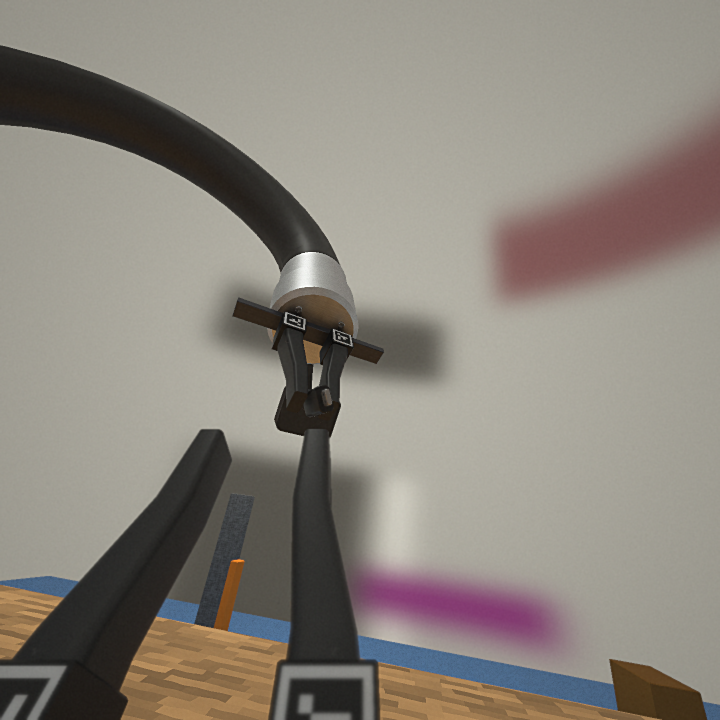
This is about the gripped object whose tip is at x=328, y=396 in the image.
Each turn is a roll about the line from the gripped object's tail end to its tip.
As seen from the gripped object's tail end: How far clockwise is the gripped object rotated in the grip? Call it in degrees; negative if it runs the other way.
+27
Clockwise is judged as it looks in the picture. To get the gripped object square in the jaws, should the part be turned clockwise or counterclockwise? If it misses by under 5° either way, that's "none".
clockwise
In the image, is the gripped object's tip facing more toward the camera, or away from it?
toward
